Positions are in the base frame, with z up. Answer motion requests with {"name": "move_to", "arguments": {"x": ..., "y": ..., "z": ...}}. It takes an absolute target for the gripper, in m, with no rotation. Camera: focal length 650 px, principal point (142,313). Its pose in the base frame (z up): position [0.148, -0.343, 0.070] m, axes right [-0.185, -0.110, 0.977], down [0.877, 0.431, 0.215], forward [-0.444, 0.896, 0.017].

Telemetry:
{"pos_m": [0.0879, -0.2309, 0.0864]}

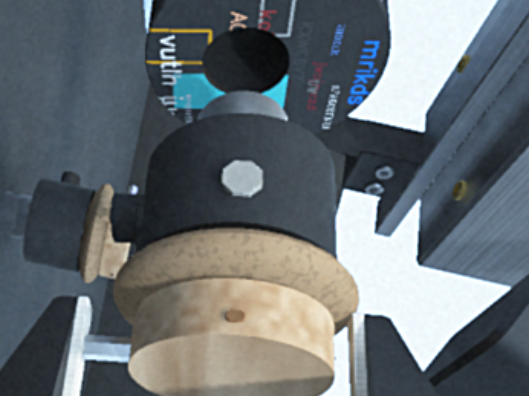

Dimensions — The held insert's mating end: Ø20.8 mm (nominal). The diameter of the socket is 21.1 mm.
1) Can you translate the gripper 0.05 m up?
{"name": "move_to", "arguments": {"x": 0.0879, "y": -0.2309, "z": 0.1364}}
